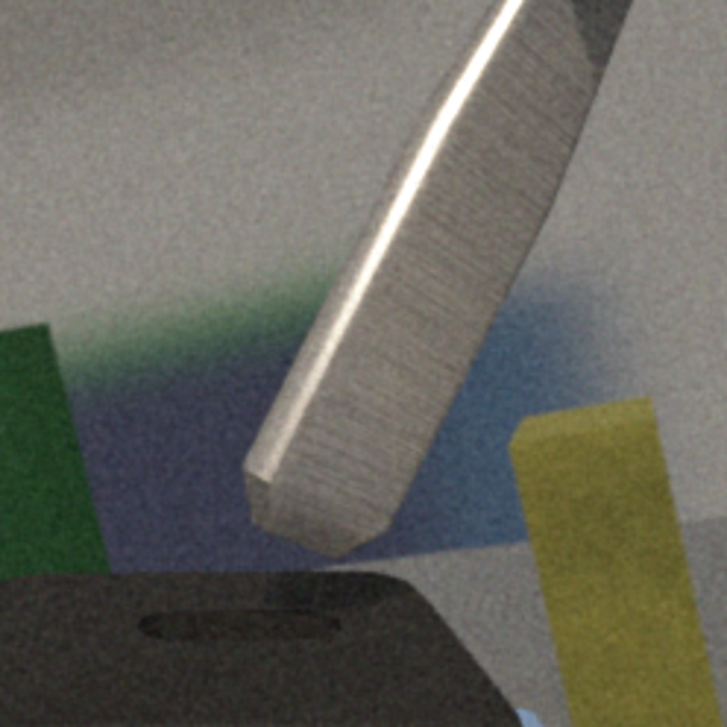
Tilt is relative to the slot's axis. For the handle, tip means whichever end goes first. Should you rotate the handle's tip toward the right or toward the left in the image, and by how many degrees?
Toward the right, 26°

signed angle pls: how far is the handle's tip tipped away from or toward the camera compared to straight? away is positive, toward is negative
-7°

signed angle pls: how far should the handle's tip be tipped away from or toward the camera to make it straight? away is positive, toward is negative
+7°

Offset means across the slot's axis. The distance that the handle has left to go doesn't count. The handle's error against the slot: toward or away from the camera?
Toward

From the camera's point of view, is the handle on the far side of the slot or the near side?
The near side

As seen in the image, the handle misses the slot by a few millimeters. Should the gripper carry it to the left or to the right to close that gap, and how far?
To the left, 5.1 mm
